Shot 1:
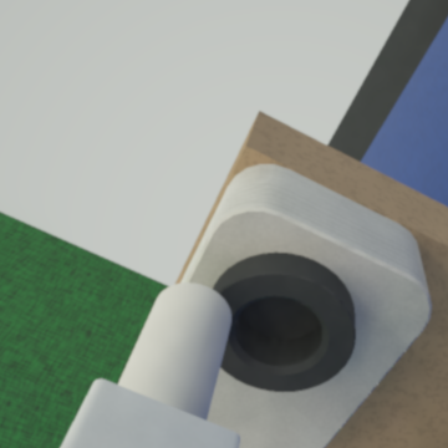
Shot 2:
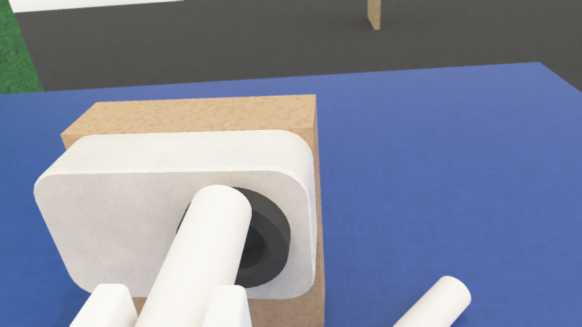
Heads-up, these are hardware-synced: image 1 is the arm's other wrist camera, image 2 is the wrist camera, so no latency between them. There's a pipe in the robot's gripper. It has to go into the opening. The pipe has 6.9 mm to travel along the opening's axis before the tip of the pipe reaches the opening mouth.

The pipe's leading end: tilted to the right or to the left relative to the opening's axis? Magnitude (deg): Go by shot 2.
0 degrees
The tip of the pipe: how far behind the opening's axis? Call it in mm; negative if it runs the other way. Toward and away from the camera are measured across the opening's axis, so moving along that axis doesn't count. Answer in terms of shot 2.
-20
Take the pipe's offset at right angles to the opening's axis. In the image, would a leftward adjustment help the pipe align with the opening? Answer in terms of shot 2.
No
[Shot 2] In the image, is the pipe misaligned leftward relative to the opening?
Yes
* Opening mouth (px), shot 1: (278, 337)
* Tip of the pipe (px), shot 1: (193, 314)
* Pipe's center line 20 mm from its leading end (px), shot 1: (170, 379)
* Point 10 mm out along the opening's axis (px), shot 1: (274, 366)
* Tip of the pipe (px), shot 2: (221, 209)
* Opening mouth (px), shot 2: (231, 249)
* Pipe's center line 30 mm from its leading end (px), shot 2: (192, 291)
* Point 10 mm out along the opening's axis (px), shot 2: (224, 271)
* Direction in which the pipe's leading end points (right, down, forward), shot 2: [0.08, -0.52, 0.85]
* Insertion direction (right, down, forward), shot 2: [0.08, -0.52, 0.85]
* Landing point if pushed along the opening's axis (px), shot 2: (226, 195)
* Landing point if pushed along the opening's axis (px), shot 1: (199, 296)
